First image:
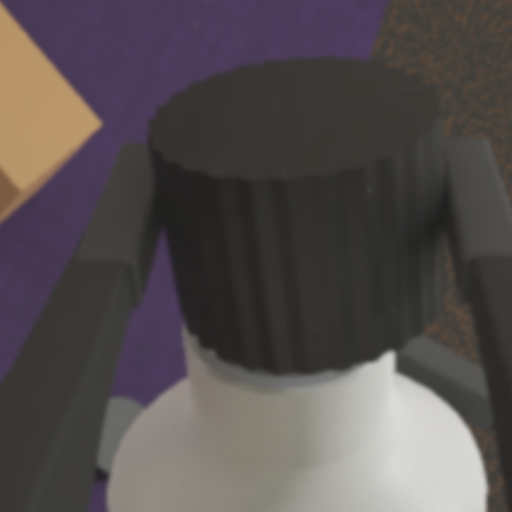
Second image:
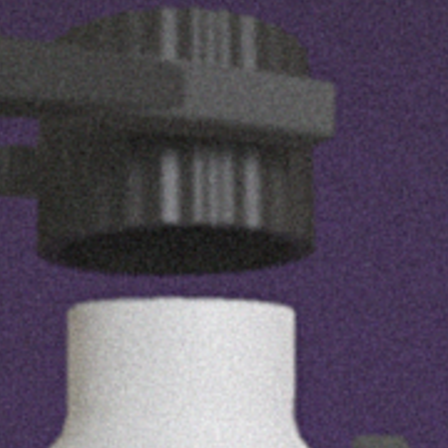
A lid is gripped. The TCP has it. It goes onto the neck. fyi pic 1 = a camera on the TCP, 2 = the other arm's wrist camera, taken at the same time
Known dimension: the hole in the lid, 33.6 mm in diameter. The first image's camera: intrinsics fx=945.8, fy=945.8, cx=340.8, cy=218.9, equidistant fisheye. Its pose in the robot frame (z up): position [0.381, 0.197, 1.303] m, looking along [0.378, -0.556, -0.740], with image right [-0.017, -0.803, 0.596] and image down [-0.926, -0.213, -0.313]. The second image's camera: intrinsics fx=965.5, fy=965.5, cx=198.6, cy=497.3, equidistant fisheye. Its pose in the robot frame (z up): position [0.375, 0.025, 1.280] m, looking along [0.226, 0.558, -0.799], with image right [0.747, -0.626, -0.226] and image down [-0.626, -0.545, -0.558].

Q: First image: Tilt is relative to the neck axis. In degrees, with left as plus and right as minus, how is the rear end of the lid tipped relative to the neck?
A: +4°
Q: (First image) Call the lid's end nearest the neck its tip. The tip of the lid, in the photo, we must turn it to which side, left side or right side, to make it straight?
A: left
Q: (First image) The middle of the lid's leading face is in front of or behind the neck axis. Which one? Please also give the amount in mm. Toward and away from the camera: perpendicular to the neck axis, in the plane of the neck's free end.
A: 2.5 mm in front
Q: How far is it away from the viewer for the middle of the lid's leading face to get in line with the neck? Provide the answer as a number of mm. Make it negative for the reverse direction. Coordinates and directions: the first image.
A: 2.5
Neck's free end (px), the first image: (288, 321)
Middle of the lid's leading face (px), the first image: (312, 289)
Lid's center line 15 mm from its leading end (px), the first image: (303, 201)
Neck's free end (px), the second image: (181, 308)
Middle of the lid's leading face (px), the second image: (176, 252)
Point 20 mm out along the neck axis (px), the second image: (183, 174)
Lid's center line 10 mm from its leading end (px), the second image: (175, 185)
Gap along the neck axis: 7.6 mm
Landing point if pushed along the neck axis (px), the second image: (175, 306)
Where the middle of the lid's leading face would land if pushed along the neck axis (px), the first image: (313, 330)
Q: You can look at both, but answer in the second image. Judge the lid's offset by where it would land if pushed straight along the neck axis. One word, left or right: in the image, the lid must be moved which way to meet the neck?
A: right
